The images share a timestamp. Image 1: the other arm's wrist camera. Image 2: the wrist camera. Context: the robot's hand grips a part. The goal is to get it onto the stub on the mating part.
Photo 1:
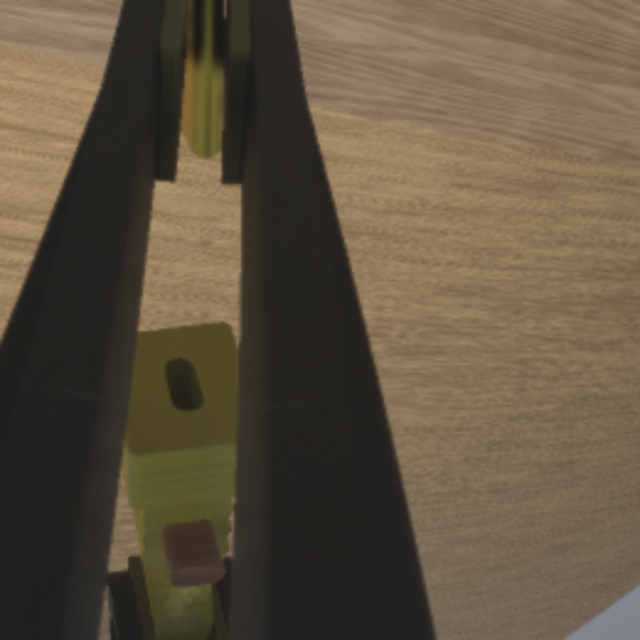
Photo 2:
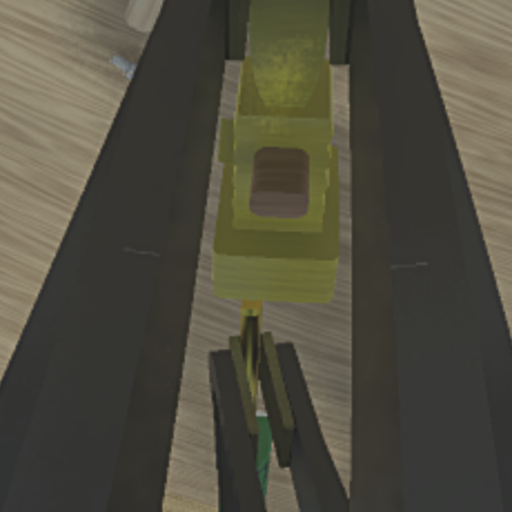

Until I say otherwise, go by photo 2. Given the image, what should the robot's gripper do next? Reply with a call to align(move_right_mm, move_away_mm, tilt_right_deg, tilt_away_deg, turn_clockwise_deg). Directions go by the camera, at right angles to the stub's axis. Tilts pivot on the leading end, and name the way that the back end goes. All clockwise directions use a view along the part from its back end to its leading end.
align(-3.1, 10.3, 0, 0, 3)

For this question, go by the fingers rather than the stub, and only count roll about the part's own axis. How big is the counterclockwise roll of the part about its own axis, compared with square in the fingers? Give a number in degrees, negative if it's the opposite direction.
0
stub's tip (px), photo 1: [199, 142]
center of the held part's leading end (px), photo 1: [183, 384]
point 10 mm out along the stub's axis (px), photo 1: [197, 218]
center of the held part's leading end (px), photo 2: [276, 242]
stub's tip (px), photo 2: [252, 293]
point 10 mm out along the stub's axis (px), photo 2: [254, 255]
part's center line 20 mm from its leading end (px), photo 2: [283, 137]
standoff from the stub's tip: 25.7 mm
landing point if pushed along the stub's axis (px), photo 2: [269, 345]
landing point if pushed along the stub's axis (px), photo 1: [188, 198]

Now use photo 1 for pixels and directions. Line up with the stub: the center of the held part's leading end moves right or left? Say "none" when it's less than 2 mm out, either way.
none

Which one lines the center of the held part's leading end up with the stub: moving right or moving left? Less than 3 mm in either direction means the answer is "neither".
neither
